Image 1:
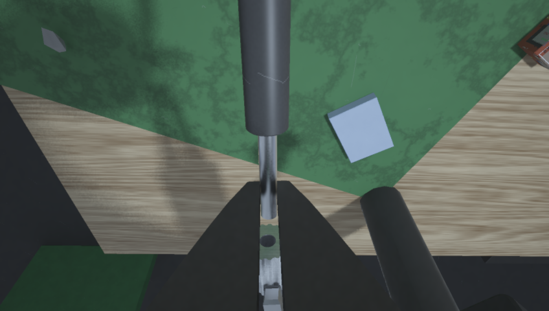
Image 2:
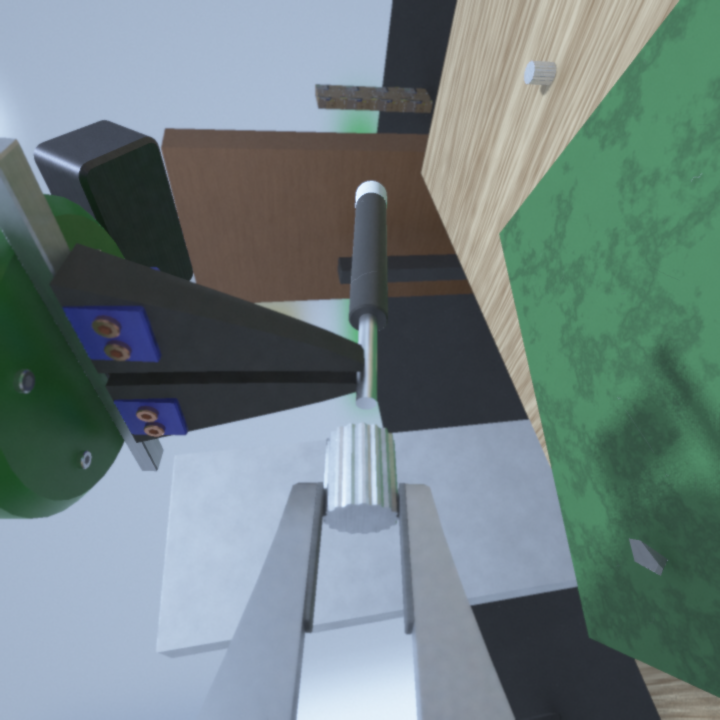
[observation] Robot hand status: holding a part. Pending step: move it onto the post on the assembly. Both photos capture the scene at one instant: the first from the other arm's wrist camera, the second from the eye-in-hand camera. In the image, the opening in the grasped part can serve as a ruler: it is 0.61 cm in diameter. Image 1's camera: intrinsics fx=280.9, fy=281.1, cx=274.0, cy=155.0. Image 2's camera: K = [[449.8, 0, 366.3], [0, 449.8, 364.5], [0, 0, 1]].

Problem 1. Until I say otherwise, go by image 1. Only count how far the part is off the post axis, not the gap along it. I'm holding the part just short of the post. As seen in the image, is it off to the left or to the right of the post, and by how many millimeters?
To the left, 0.7 mm

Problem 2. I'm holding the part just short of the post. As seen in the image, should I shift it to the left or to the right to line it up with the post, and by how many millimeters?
To the right, 0.7 mm

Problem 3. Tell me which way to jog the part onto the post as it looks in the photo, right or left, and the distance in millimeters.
Right, 0.7 millimeters

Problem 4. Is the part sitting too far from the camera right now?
No

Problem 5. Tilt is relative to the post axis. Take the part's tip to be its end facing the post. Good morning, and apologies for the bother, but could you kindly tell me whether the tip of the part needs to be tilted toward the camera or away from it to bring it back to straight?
Away

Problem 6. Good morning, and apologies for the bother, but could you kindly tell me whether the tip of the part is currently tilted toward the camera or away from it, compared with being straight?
Toward
